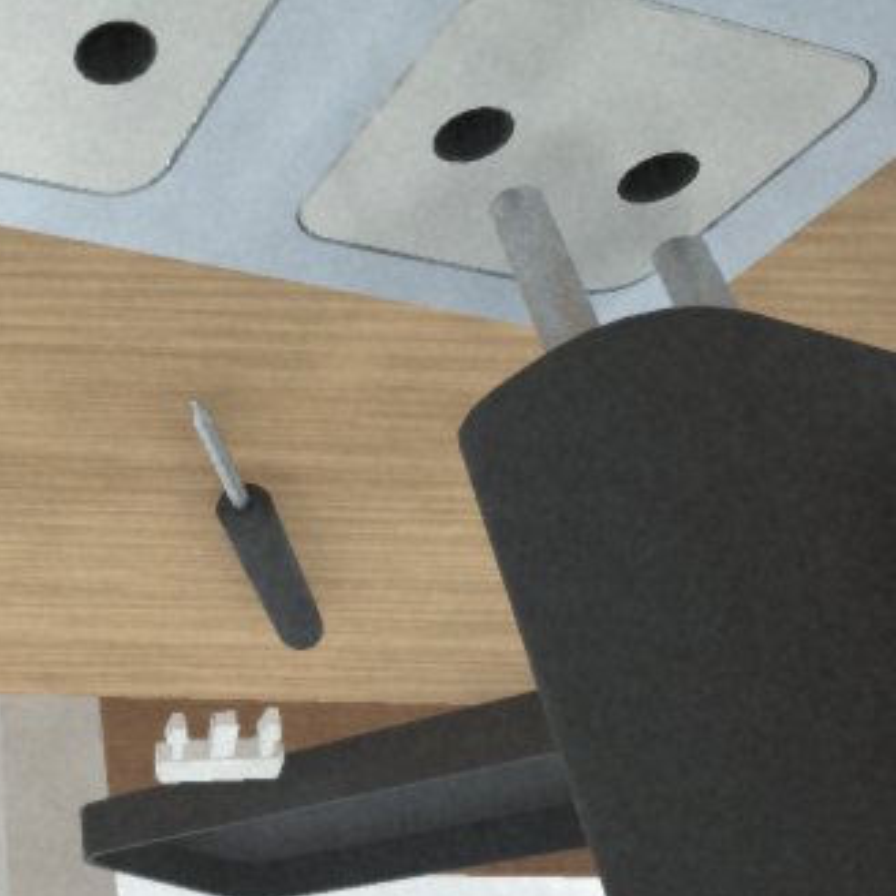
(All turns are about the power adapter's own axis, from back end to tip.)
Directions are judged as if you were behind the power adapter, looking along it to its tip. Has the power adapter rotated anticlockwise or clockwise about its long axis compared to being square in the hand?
Clockwise

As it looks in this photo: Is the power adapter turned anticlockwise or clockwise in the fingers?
Clockwise

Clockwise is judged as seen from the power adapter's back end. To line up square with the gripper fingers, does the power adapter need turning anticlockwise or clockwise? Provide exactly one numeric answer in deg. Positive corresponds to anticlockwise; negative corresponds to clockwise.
13
